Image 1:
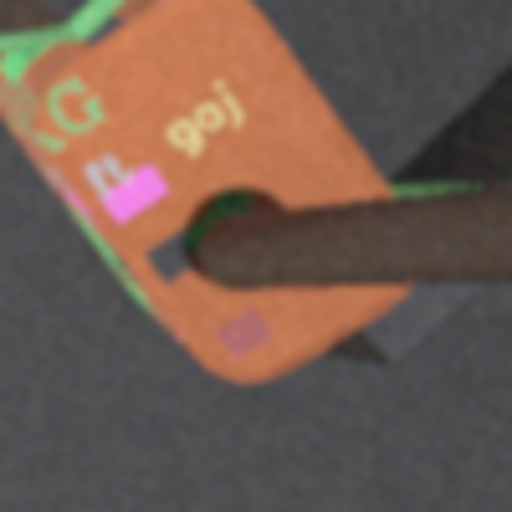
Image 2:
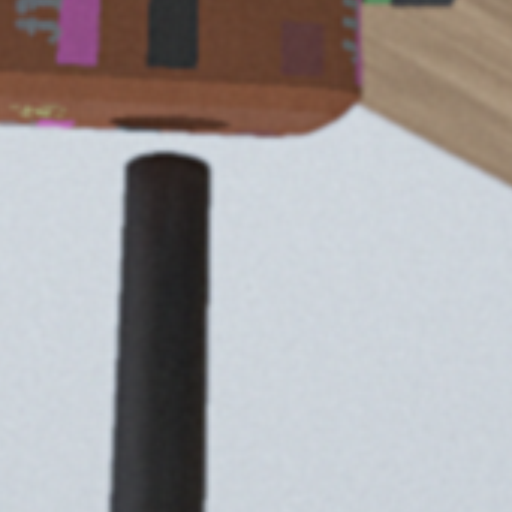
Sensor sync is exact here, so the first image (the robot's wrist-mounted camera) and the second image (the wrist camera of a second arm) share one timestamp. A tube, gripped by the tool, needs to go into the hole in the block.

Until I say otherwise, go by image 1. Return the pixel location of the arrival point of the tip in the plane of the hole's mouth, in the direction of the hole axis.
[228, 245]

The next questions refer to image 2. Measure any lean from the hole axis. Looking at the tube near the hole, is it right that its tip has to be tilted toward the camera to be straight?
Yes

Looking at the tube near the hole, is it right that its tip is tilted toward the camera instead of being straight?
No

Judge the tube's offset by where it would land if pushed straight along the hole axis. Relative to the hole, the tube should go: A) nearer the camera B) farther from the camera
A

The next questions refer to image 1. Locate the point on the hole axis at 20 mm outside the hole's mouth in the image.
[299, 282]

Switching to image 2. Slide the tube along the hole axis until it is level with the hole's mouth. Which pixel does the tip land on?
[169, 124]

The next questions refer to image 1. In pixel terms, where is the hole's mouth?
[237, 237]

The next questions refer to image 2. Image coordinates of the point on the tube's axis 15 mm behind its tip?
[162, 358]

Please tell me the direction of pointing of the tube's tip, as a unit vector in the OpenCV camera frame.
[0.04, -0.83, 0.55]

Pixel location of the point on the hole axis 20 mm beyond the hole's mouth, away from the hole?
[162, 388]

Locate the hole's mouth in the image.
[169, 123]

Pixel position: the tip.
[167, 168]

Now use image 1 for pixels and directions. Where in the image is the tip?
[238, 252]
